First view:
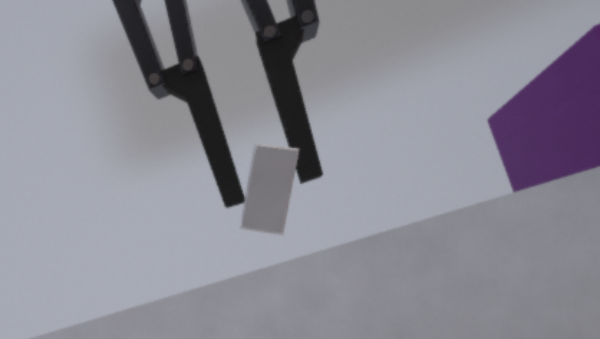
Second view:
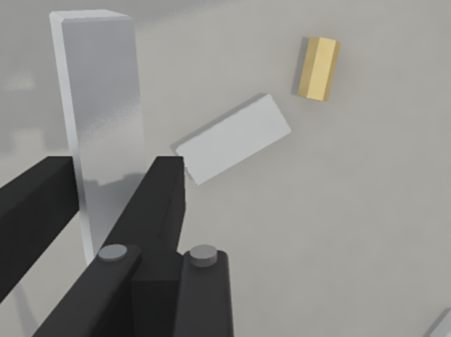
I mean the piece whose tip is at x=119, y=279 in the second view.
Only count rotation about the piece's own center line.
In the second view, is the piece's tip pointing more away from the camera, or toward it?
away
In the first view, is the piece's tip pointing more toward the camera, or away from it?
toward
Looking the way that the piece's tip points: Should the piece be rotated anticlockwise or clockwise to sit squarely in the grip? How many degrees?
27.2° clockwise
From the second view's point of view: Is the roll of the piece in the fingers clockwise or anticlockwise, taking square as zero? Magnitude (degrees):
27.2° anticlockwise
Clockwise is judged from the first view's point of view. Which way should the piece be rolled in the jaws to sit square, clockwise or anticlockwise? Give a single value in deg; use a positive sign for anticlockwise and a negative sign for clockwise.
27.2
